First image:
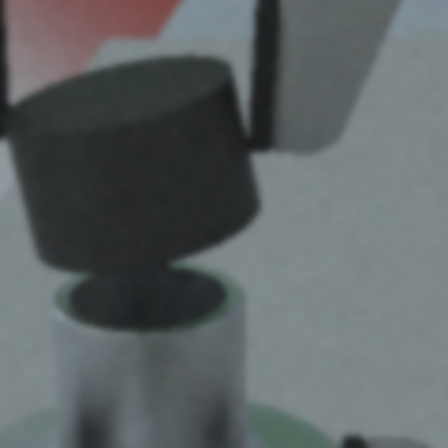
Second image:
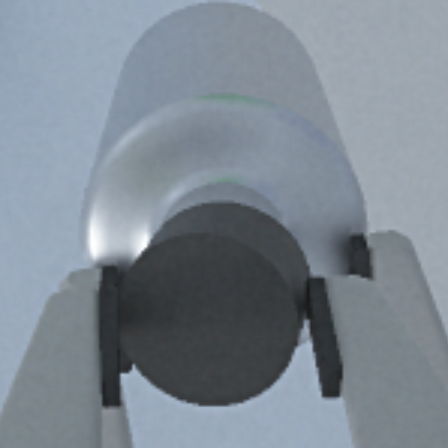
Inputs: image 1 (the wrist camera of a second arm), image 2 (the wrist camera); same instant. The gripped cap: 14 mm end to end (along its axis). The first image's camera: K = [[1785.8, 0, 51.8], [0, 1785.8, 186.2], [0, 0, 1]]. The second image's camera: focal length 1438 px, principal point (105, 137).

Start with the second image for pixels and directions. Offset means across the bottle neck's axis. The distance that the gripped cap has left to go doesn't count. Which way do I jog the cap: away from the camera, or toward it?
away
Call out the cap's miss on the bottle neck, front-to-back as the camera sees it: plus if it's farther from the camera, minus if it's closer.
-2 mm
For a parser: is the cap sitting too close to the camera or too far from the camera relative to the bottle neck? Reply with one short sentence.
It is too close to the camera.
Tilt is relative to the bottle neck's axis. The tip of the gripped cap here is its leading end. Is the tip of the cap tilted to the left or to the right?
The tip is tilted to the right.
